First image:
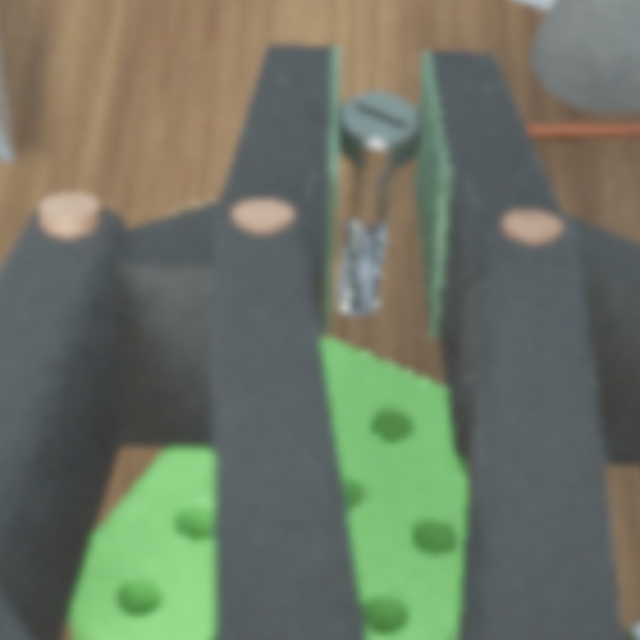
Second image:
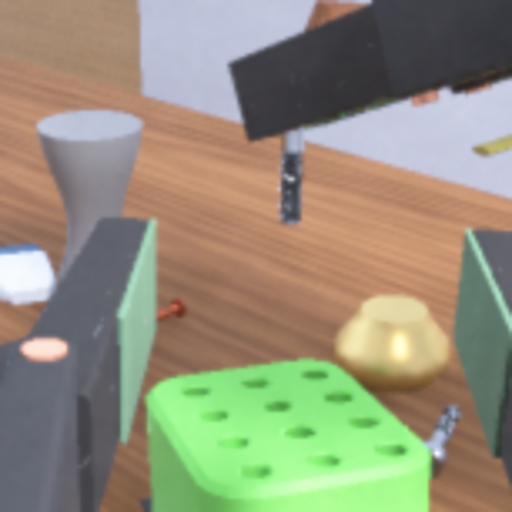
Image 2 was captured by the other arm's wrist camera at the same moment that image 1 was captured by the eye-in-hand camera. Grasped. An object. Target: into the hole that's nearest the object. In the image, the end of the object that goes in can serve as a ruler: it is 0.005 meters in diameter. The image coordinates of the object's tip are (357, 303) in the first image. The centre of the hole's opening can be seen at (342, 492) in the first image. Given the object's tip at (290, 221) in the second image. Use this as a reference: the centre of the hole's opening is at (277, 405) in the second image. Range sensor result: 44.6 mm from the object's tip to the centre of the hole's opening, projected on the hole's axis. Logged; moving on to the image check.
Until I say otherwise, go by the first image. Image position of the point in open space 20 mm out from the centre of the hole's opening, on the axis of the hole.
(348, 404)
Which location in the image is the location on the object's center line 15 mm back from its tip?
(368, 214)
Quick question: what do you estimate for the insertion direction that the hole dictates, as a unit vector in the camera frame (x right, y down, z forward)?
[0.01, 0.71, 0.70]
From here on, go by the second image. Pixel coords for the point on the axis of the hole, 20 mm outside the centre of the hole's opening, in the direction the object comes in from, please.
(276, 324)
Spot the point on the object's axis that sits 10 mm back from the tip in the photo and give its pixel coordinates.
(291, 175)
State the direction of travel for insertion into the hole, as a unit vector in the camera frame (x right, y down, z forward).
[0.04, 0.92, 0.39]
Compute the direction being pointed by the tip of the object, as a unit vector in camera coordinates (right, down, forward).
[0.00, 0.93, 0.37]
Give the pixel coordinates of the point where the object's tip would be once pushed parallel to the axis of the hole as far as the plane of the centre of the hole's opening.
(291, 410)
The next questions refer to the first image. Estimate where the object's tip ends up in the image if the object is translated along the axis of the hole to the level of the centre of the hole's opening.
(341, 517)
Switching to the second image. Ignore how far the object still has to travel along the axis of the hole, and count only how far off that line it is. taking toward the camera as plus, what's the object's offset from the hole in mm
+3.1 mm
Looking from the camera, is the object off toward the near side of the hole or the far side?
Near side
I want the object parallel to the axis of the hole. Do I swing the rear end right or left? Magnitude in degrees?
left, 2 deg
